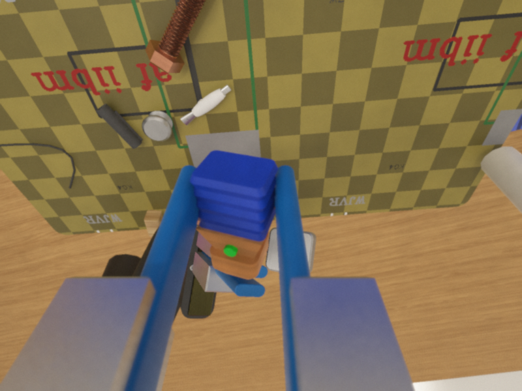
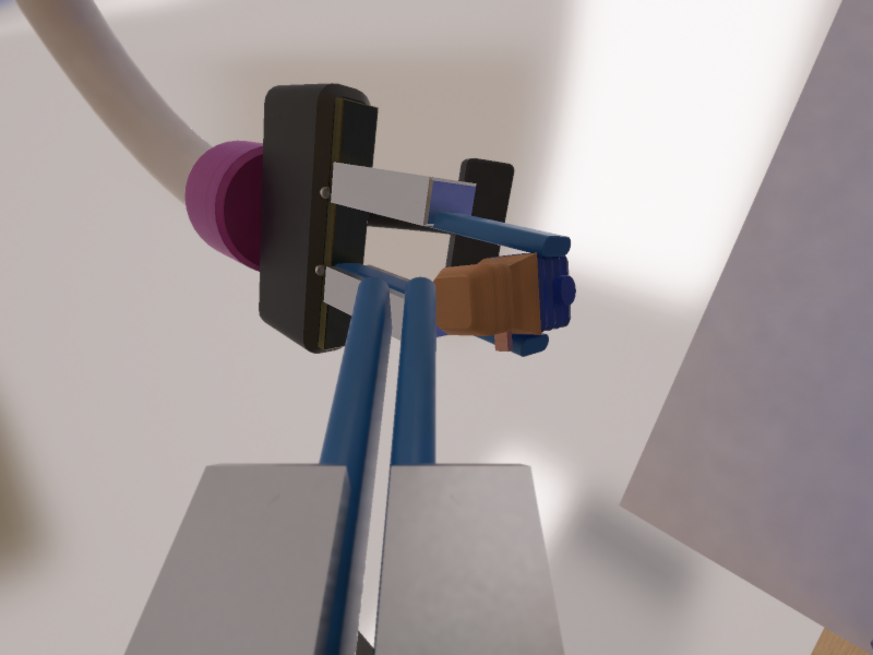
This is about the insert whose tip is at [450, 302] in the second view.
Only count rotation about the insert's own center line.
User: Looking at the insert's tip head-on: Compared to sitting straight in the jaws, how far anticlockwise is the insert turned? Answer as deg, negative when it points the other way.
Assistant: 18
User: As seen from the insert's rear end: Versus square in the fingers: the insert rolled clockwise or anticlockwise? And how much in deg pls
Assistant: clockwise, 18°
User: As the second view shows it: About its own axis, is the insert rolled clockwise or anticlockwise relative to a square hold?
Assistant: anticlockwise
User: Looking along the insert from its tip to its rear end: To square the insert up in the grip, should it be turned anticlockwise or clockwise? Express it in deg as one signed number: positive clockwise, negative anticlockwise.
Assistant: 18
